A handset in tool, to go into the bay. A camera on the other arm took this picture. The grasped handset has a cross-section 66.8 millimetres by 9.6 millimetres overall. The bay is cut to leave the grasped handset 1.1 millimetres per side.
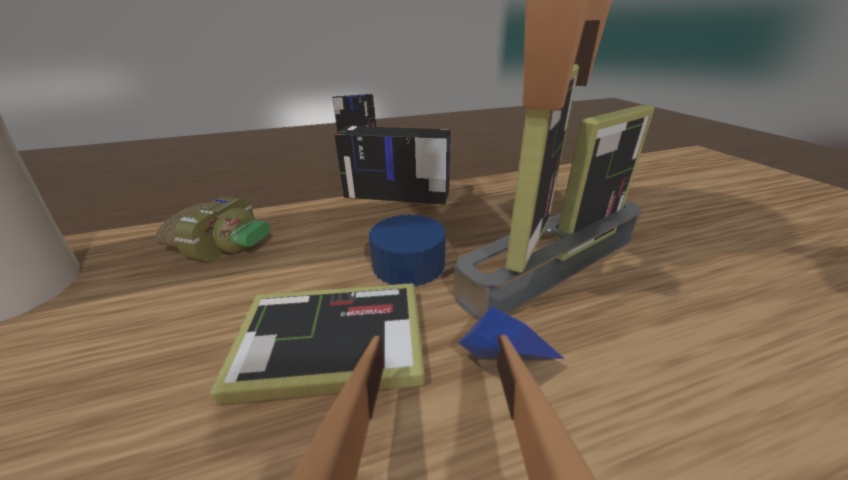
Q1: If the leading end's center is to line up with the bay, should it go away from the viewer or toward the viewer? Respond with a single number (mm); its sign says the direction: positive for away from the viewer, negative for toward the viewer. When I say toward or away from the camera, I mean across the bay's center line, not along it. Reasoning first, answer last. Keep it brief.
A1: Leading end at [529, 242], bay at [520, 249]
Gap along the axis ≈ 3.8 mm
Pushed straight in, it lands at [528, 247]
Its miss has a component of 2.8 px away from the viewer
Scale that way ≈ 0.86 px/mm
Offset = 2.8 / 0.86 = 3.3 mm
Answer: -3.3
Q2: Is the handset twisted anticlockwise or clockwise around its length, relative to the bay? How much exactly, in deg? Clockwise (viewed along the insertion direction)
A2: anticlockwise, 26°
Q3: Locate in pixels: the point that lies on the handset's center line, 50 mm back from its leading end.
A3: [542, 164]
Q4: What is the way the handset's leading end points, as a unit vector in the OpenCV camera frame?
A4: [0.02, 0.85, 0.53]
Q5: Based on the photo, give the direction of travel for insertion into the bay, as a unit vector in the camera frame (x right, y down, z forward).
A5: [0.02, 0.85, 0.53]
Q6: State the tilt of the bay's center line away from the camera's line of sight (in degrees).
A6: 58°
